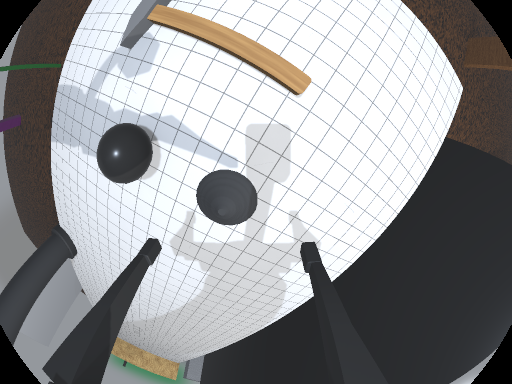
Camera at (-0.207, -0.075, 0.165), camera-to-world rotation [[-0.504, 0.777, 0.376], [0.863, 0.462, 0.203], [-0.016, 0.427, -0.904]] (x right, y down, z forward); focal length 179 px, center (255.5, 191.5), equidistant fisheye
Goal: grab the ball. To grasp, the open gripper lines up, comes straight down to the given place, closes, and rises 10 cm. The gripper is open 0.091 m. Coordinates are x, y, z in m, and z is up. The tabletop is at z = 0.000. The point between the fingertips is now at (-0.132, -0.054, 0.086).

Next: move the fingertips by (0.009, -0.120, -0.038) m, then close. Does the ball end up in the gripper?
No.

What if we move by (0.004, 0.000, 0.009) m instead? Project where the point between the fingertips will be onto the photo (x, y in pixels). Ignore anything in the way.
(220, 262)

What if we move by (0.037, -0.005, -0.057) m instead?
(214, 229)

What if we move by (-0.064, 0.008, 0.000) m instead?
(300, 166)

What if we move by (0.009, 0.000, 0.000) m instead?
(219, 256)

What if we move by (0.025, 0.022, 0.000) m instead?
(239, 280)

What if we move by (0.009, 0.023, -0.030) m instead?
(253, 241)

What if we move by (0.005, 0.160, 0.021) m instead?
(374, 315)
